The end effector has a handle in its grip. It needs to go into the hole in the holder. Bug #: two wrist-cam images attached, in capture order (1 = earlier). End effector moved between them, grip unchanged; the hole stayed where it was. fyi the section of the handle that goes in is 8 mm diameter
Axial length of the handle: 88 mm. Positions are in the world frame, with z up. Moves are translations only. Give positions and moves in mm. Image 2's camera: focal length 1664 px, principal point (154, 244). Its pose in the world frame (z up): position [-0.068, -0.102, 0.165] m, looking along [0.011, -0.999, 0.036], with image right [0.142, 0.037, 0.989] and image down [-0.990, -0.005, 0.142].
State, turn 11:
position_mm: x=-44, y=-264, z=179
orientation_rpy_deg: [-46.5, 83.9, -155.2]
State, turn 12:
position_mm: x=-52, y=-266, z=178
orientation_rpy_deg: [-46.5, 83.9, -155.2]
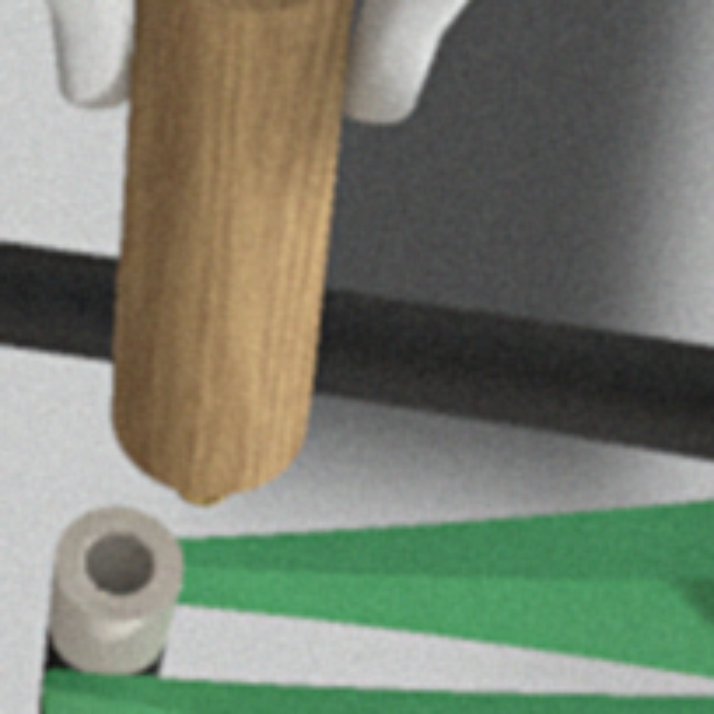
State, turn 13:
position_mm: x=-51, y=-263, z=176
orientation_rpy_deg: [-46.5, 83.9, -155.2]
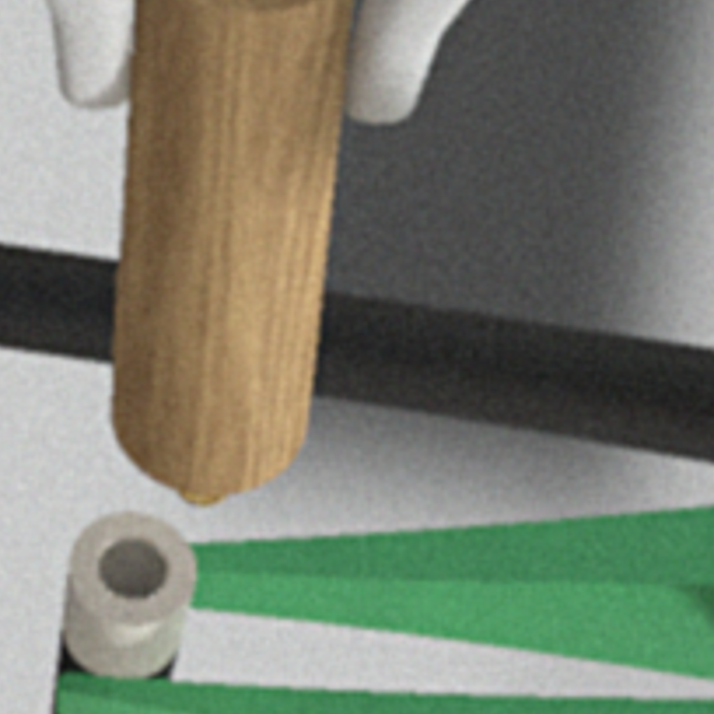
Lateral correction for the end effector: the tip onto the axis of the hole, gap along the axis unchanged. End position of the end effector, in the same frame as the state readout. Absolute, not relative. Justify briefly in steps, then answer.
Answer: Now at x=-51, y=-263, z=176
Move by x=-3, y=2, z=-7
x: -51 - 3 = -54
y: -263 + 2 = -261
z: 176 - 7 = 169
So: x=-54, y=-261, z=169

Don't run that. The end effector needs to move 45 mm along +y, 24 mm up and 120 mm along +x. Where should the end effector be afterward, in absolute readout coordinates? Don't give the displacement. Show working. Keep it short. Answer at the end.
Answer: Now at x=-51, y=-263, z=176
Move by x=120, y=45, z=24
x: -51 + 120 = 69
y: -263 + 45 = -218
z: 176 + 24 = 200
So: x=69, y=-218, z=200
